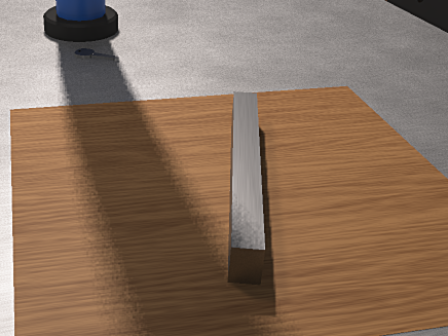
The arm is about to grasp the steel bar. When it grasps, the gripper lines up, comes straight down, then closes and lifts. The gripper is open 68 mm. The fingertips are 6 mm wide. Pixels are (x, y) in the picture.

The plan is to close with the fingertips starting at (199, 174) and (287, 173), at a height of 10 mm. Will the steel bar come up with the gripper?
No.
